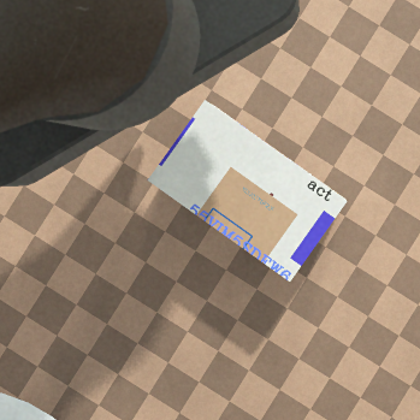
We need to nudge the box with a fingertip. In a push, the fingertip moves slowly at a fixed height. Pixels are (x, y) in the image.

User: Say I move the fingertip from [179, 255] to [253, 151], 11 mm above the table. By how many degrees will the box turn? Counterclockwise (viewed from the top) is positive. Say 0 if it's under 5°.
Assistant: -46
